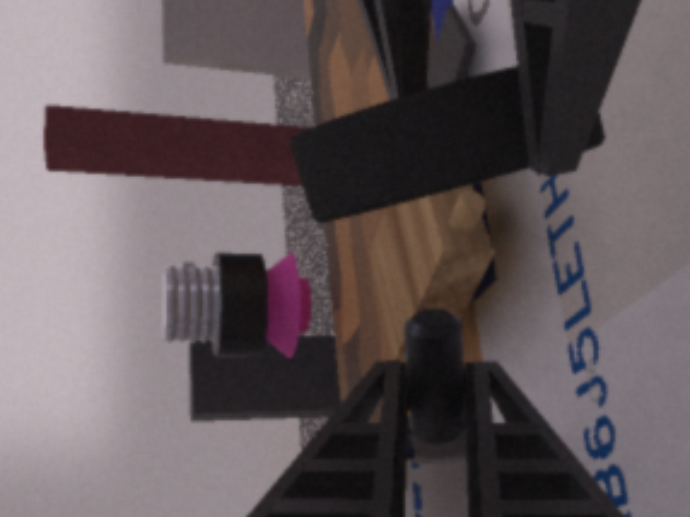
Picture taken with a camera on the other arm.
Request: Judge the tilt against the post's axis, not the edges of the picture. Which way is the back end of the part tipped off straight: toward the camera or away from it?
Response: The back end is tipped away from the camera.
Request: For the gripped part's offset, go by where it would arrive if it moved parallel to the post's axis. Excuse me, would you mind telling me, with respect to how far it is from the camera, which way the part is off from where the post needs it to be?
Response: Too far from the camera
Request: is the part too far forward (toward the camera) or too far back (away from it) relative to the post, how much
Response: too far back, 2.2 mm
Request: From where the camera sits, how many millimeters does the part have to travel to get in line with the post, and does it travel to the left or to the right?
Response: 4.8 mm, to the left
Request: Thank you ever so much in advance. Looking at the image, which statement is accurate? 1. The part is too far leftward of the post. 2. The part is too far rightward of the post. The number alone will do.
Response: 2
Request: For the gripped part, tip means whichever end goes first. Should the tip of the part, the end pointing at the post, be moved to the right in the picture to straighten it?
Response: No
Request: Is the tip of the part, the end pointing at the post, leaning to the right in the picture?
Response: Yes
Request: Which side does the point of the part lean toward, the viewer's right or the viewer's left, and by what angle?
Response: The viewer's right, 13°
